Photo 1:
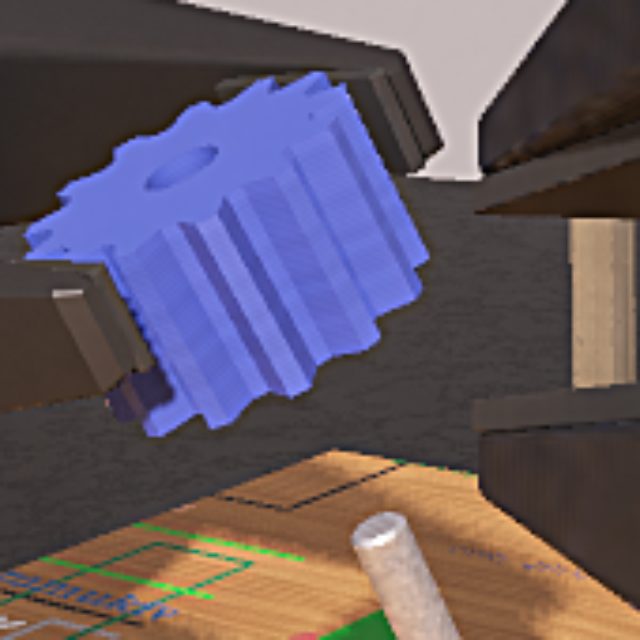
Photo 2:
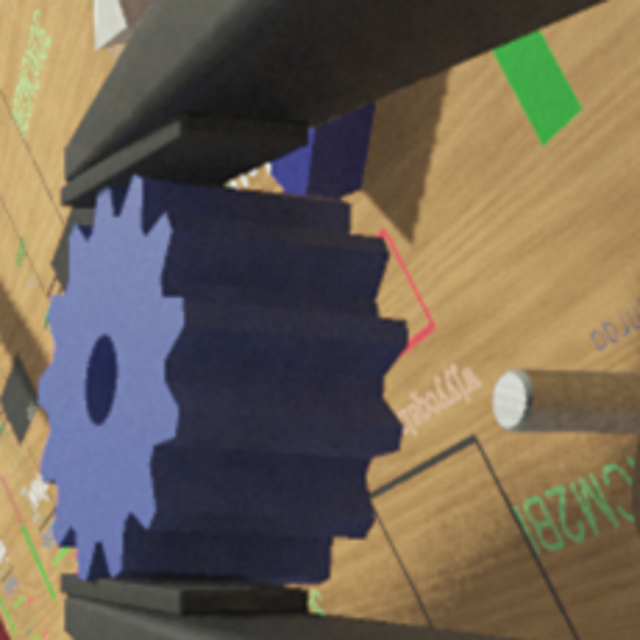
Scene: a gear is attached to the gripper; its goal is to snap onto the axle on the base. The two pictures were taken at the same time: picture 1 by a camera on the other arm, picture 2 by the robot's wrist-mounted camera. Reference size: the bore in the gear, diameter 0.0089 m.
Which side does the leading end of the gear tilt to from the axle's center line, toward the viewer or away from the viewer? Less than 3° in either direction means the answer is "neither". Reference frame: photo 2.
neither

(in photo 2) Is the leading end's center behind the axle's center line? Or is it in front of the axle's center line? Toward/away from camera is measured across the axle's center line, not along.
in front

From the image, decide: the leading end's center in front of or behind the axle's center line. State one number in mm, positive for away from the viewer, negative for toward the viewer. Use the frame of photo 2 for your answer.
-3.3

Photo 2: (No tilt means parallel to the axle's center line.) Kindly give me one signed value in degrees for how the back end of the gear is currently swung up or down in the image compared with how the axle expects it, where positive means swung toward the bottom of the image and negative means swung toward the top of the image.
-3°

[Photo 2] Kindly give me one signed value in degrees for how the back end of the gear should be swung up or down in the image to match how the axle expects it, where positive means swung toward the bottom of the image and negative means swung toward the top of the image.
+3°
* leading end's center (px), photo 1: (269, 331)
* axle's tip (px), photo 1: (376, 526)
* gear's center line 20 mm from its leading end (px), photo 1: (186, 178)
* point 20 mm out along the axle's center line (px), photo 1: (307, 379)
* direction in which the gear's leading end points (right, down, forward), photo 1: [0.44, 0.79, 0.42]
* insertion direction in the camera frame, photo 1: [0.40, 0.82, 0.41]
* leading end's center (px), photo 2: (300, 395)
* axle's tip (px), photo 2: (508, 400)
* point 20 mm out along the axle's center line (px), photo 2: (338, 397)
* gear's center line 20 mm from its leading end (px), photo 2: (113, 381)
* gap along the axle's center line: 25.9 mm
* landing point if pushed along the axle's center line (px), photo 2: (528, 399)
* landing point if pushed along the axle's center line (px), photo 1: (359, 521)
